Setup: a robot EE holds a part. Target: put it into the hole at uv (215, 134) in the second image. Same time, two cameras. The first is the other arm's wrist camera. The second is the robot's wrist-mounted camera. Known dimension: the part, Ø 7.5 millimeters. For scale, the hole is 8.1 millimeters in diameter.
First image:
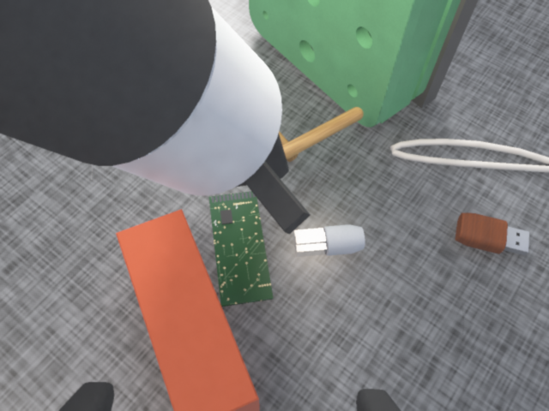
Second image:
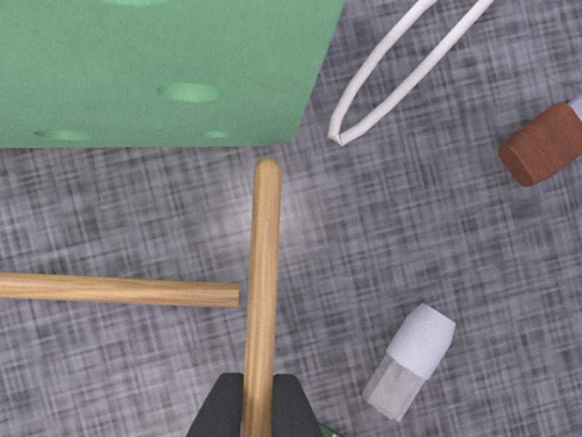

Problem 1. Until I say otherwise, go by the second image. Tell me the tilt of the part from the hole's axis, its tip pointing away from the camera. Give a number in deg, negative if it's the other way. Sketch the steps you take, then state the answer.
Tip at [268, 158]
50 mm back along its center line: [259, 350]
If it were straight, that would be at [271, 347]
The difference has a component of 4.0 px toward the camera
At about 1.17 px/mm, that's 4.0 / 1.17 = 3.4 mm
Its rear end leans asin(3.4 / 50) = 4° that way, so its tip points away from the camera
So: 4
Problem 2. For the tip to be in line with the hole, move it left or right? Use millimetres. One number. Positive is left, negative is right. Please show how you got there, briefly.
Tip at [268, 158], hole at [215, 134]
Gap along the axis ≈ 6.4 mm
Pushed straight in, it lands at [268, 134]
Its miss has a component of 52.9 px right
Scale that way ≈ 3.81 px/mm
Offset = 52.9 / 3.81 = 13.9 mm
So: 13.9
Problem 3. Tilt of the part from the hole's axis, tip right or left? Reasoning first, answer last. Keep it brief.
Tip at [268, 158]
50 mm back along its center line: [259, 350]
If it were straight, that would be at [271, 347]
The difference has a component of 12.8 px left
At about 3.84 px/mm, that's 12.8 / 3.84 = 3.3 mm
Its rear end leans asin(3.3 / 50) = 4° that way, so its tip points right
So: right
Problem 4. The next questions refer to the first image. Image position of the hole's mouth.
[352, 90]
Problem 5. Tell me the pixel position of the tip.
[361, 111]
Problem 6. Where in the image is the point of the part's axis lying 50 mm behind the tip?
[287, 150]
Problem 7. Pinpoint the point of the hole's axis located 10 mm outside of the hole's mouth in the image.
[339, 99]
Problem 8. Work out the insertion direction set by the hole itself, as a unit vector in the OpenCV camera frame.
[0.77, -0.55, 0.32]
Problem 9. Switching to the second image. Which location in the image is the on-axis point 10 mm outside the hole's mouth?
[216, 172]
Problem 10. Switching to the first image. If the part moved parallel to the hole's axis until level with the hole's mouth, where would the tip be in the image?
[369, 105]
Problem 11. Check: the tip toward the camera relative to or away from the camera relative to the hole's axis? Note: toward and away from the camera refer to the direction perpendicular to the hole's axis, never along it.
toward
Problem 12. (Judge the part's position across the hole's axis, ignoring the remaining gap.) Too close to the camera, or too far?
Too close.
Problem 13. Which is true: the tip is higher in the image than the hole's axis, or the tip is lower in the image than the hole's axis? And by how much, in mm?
lower, 12.2 mm
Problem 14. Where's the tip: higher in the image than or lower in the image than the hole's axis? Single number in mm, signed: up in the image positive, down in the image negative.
-12.2
